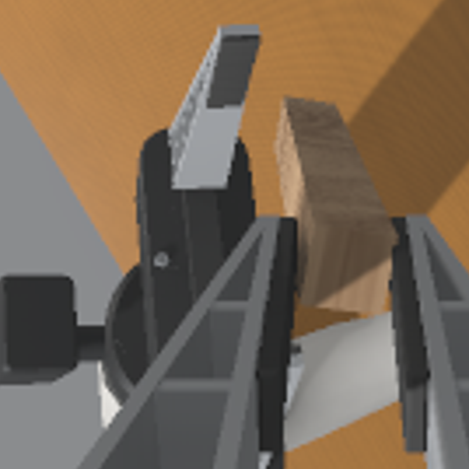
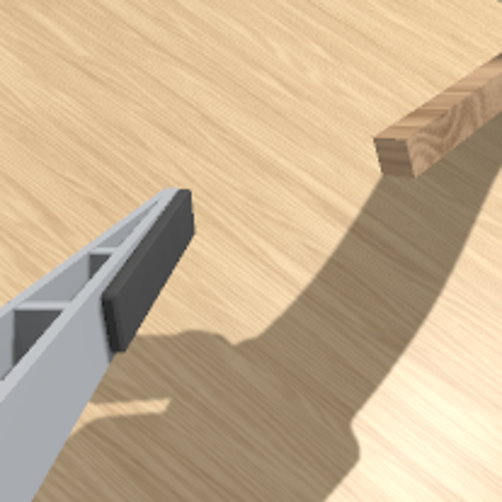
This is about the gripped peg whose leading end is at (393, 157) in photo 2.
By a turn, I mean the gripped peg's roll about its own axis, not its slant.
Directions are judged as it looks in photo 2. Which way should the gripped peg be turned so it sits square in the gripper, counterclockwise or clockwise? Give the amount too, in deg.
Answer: 10.5 deg clockwise
